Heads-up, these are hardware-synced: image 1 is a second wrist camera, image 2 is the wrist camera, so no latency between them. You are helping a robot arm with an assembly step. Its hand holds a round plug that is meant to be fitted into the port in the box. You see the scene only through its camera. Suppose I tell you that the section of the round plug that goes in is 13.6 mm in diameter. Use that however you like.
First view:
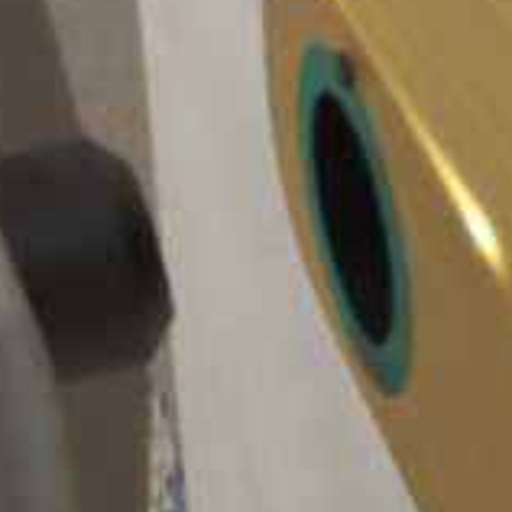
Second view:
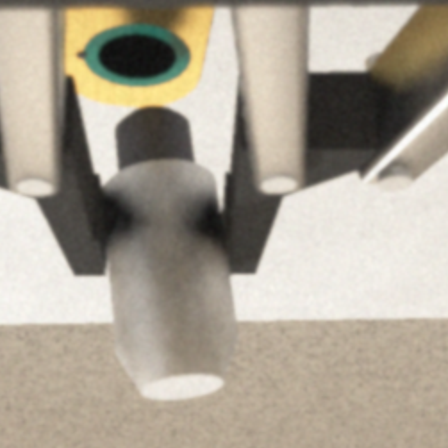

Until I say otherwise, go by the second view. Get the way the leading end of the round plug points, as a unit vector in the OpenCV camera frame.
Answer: [-0.11, -0.90, 0.43]
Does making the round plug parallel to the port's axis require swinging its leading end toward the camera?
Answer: Yes
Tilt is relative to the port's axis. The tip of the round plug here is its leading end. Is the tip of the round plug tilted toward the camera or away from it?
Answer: away
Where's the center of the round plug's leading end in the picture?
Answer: [151, 119]
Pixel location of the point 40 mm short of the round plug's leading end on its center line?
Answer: [175, 332]
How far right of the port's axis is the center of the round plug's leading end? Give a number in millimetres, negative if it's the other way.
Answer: 2.6
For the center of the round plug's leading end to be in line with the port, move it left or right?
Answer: Left
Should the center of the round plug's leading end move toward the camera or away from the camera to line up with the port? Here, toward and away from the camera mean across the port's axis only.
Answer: Toward
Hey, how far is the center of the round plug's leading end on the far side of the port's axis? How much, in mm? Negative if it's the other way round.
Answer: 4.0
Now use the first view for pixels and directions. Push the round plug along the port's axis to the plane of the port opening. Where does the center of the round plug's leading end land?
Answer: [329, 213]
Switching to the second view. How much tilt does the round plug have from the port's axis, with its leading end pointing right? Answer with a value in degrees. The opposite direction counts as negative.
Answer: -6
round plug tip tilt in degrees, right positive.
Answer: -6
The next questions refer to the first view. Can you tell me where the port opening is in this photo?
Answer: [350, 216]
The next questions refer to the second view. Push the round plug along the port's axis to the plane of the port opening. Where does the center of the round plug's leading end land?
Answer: [151, 70]
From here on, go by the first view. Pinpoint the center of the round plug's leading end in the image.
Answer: [148, 238]
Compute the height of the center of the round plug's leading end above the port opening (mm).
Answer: 10.4 mm
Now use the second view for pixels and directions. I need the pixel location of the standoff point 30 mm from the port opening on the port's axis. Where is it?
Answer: [135, 209]
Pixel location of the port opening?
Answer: [137, 57]
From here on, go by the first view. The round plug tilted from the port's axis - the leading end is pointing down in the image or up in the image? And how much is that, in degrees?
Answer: Up, 6°
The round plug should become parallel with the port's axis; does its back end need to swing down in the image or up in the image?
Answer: Up
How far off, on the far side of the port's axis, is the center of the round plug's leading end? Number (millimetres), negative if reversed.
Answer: 4.8
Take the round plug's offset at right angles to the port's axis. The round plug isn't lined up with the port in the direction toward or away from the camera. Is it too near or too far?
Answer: Too far
